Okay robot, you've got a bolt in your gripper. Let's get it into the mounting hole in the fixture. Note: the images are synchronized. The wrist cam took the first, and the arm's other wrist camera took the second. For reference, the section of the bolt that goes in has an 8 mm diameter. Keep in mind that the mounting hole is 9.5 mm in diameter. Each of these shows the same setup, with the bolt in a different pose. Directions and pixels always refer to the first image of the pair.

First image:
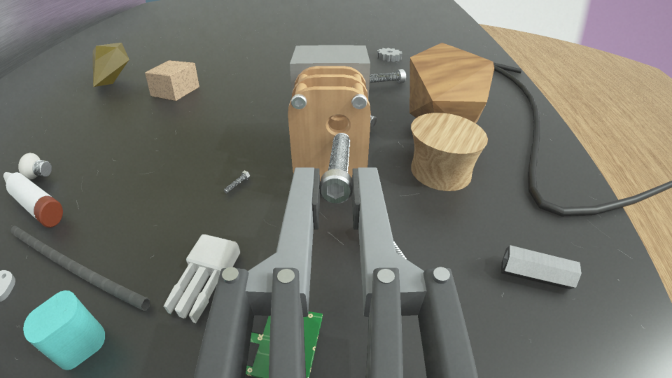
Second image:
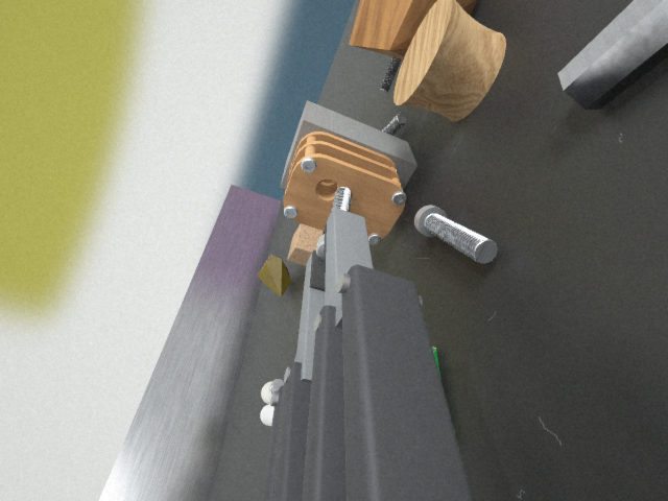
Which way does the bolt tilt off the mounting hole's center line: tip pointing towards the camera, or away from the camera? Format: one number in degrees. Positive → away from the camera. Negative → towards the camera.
+7

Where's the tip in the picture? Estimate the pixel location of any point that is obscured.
(341, 140)

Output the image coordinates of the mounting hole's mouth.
(338, 125)

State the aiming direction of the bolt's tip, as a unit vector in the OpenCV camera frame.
[0.06, -0.55, 0.84]

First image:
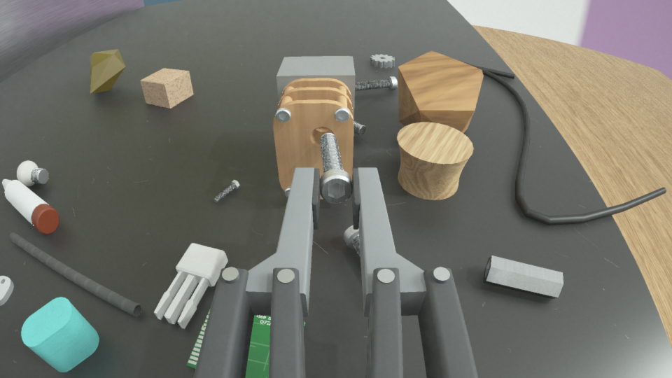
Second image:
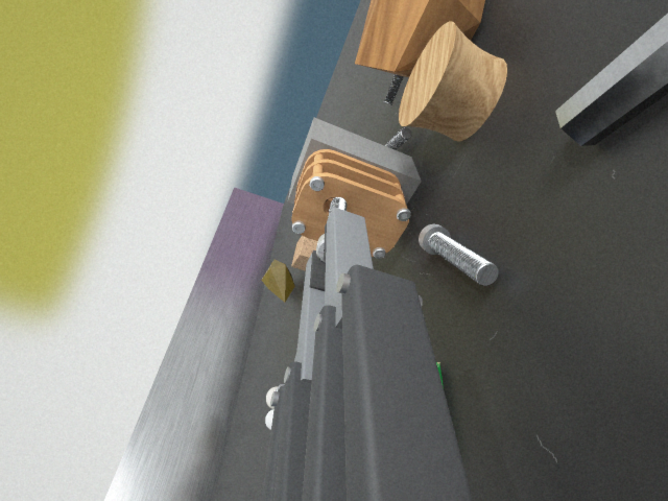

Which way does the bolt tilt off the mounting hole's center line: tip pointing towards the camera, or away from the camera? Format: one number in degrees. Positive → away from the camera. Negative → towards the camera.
+7

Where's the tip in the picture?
(328, 140)

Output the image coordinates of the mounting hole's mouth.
(322, 137)

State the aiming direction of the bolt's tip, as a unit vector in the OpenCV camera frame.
[-0.09, -0.55, 0.83]

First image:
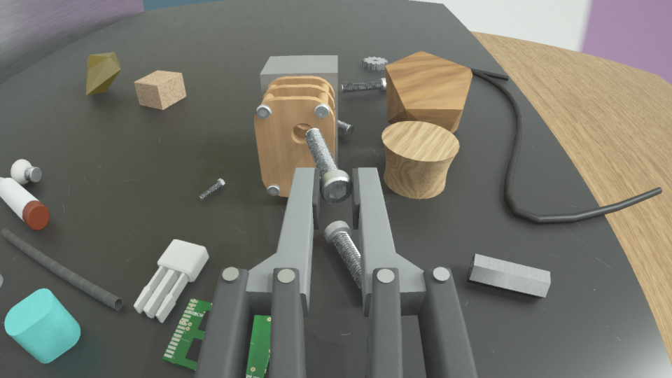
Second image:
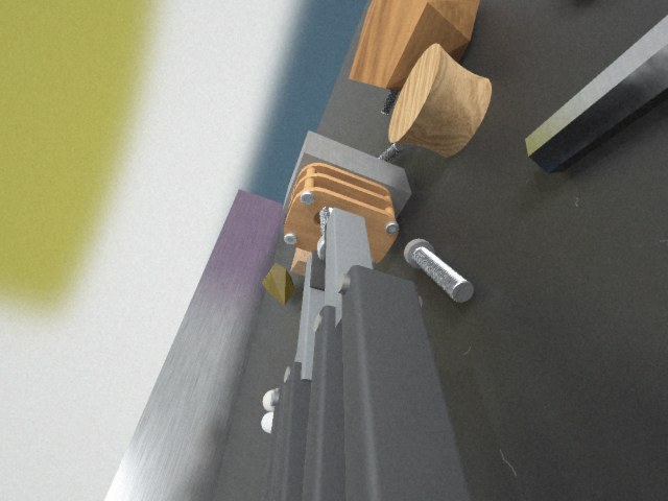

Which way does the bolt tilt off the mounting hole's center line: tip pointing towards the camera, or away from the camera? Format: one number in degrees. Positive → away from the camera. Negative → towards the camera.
+3

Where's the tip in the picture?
(313, 135)

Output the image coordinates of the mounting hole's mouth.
(303, 134)

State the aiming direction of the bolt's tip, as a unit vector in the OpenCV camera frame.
[-0.26, -0.60, 0.76]

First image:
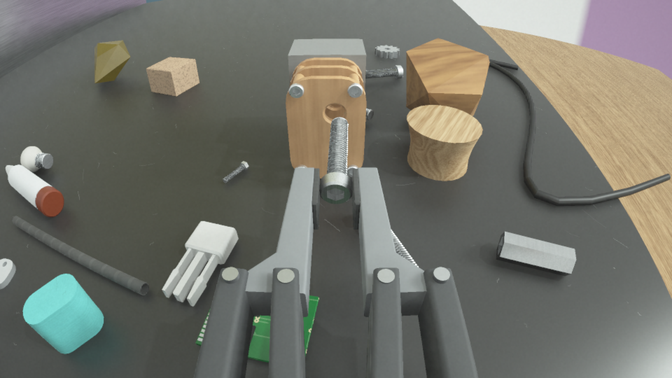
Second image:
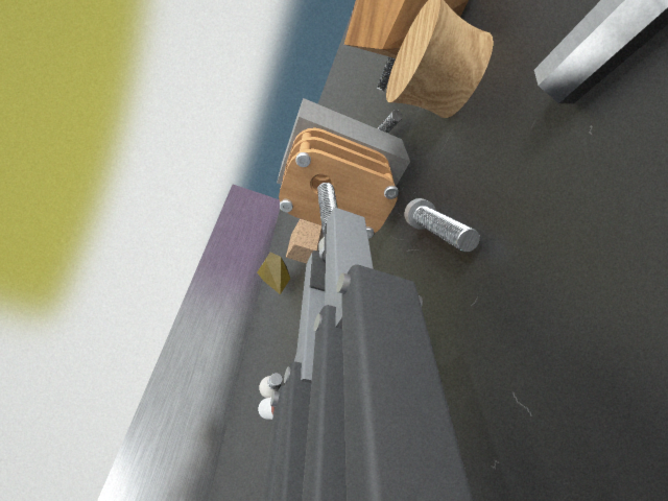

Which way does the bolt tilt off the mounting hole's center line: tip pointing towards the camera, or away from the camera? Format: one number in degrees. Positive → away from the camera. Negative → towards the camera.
-8

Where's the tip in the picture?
(339, 123)

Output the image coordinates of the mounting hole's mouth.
(334, 113)

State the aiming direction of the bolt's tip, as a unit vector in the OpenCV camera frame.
[0.04, -0.73, 0.68]

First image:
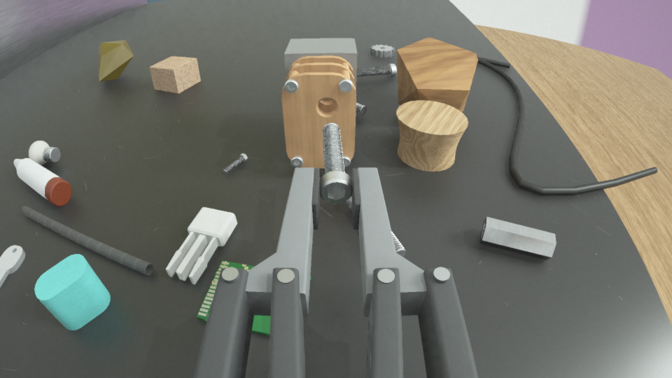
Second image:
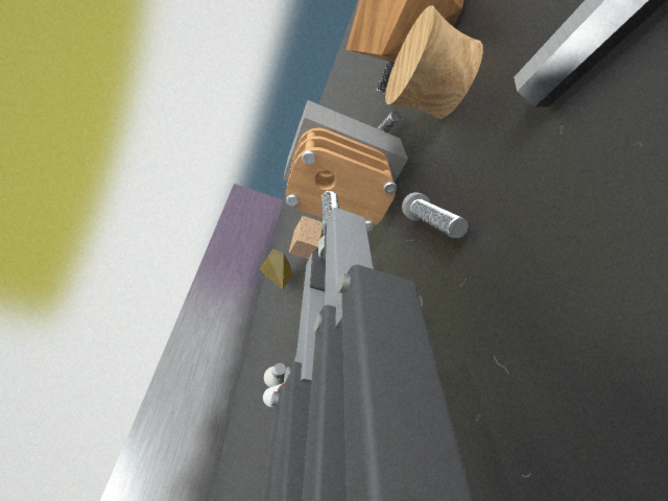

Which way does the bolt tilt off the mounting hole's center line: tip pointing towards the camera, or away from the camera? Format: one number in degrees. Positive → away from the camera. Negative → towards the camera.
-2

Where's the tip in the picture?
(331, 129)

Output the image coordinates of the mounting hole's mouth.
(327, 107)

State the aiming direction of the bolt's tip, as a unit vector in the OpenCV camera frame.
[-0.05, -0.67, 0.74]
